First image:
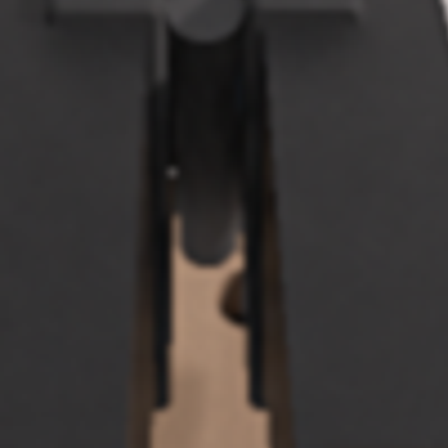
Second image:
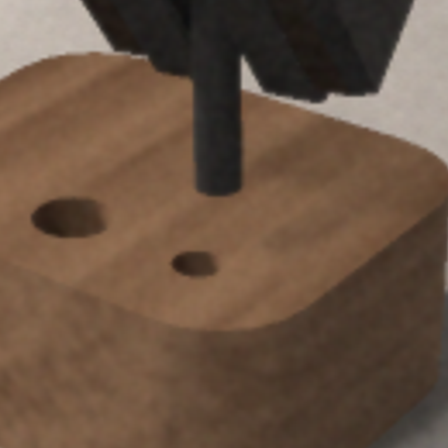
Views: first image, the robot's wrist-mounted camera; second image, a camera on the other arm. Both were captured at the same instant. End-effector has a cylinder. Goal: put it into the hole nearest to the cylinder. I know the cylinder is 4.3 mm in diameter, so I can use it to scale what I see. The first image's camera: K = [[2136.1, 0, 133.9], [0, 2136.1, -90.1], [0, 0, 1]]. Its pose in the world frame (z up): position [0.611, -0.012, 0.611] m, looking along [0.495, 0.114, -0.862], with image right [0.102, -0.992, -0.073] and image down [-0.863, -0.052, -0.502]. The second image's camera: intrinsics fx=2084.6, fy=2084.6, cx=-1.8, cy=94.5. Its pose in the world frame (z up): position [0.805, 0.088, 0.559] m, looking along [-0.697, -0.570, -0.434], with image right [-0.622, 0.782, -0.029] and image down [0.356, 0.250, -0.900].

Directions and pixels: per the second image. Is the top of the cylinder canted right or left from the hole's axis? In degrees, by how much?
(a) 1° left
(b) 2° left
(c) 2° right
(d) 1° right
b
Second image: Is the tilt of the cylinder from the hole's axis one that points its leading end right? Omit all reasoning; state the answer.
Yes
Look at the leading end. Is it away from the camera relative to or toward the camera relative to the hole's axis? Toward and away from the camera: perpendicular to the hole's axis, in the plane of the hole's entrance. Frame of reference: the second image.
Toward
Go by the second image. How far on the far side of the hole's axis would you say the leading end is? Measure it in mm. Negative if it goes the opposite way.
-2
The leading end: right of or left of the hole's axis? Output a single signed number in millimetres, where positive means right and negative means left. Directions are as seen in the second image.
2
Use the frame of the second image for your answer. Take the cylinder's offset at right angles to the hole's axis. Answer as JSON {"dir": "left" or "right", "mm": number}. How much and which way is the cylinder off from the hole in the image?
{"dir": "right", "mm": 2}
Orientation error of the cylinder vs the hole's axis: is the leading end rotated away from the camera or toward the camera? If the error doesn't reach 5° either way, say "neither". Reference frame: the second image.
neither
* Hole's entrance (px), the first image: (247, 298)
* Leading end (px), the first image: (207, 240)
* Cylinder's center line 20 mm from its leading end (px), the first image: (206, 123)
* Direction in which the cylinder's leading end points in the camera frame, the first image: [0.03, 0.50, 0.87]
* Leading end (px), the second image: (218, 185)
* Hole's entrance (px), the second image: (197, 263)
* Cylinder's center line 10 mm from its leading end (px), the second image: (216, 83)
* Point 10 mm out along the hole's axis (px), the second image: (198, 168)
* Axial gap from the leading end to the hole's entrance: 9 mm
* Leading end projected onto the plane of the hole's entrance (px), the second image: (216, 275)
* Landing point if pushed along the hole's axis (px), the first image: (213, 286)
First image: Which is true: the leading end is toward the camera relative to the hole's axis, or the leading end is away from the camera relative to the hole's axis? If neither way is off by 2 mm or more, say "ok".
ok
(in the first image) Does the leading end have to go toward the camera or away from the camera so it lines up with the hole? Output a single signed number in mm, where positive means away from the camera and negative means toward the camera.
-1
